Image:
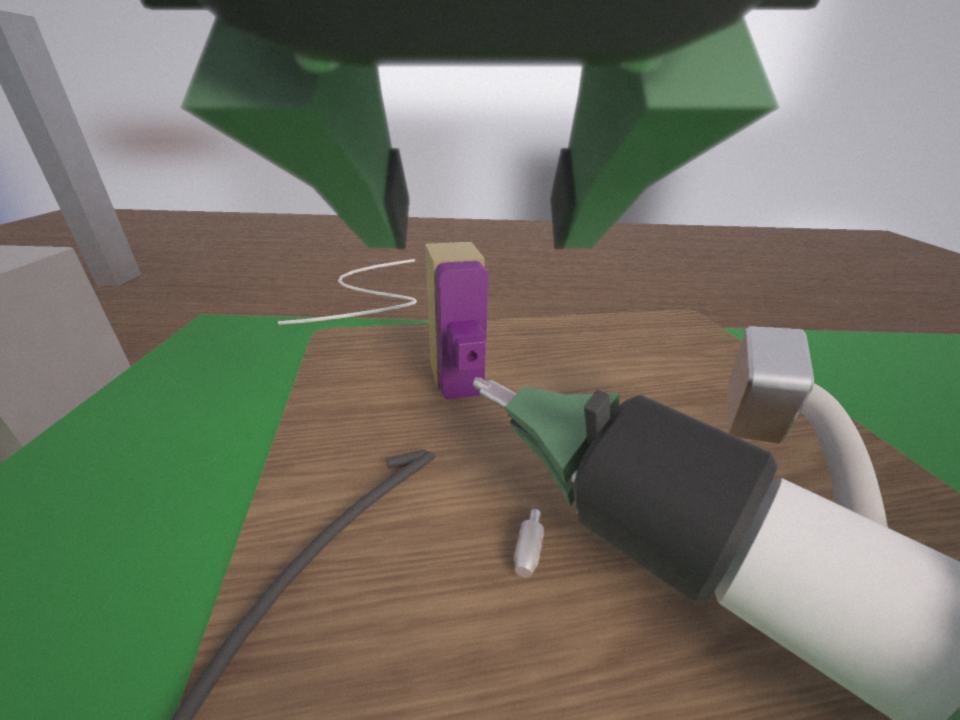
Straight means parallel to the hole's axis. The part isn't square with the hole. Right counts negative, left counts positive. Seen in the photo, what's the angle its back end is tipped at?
-30°

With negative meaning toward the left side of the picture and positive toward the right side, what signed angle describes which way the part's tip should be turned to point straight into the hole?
+30°

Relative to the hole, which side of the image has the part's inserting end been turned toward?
Left

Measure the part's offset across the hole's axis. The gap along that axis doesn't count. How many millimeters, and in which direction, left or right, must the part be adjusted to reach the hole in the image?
4 mm, right

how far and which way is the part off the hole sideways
4 mm left

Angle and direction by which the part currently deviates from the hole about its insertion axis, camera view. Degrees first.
22° counterclockwise

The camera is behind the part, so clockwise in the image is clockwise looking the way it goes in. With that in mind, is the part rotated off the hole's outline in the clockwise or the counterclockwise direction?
It's rotated off in the counterclockwise direction.

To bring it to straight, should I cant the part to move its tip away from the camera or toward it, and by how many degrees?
Tip away from the camera, 13°

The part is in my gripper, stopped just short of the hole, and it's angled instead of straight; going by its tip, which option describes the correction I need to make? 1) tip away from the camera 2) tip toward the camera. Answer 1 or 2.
1

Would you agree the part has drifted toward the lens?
Yes

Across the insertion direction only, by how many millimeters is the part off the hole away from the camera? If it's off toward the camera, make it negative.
-2 mm

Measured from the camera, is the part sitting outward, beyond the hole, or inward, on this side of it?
Inward
